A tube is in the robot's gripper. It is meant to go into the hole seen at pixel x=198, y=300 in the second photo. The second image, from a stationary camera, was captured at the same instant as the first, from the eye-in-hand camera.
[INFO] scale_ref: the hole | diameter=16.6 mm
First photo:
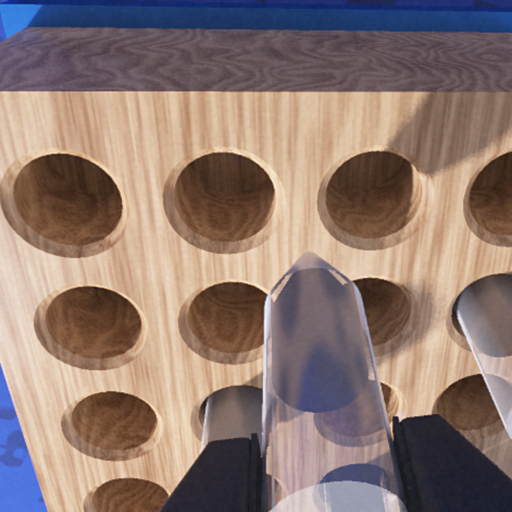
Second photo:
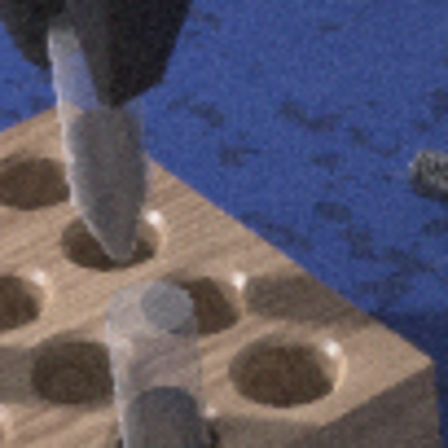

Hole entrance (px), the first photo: [375, 200]
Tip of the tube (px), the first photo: [309, 261]
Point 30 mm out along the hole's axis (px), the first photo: [413, 312]
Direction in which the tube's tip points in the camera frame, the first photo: [-0.10, -0.48, 0.87]
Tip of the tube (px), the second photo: [121, 255]
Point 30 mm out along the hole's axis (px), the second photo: [179, 153]
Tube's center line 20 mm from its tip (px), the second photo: [107, 158]
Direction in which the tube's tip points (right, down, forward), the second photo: [0.11, 0.90, 0.42]
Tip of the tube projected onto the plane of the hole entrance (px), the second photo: [125, 288]
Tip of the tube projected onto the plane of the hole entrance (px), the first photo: [307, 238]
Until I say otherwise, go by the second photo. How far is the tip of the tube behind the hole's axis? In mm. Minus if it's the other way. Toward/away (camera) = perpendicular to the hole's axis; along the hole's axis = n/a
6
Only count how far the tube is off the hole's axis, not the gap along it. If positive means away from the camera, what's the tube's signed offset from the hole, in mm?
+6 mm
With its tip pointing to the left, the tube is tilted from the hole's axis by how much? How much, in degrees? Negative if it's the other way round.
0
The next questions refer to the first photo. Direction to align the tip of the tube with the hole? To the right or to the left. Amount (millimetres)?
13 mm right
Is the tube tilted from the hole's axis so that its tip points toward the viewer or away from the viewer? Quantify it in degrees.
0°
